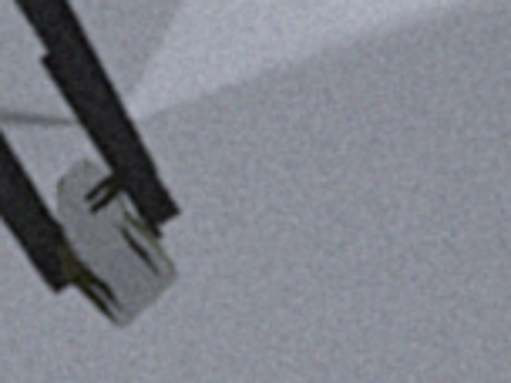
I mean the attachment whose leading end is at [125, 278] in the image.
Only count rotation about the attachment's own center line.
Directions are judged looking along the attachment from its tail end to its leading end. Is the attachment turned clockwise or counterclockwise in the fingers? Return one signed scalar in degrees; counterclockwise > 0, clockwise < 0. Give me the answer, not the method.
-10
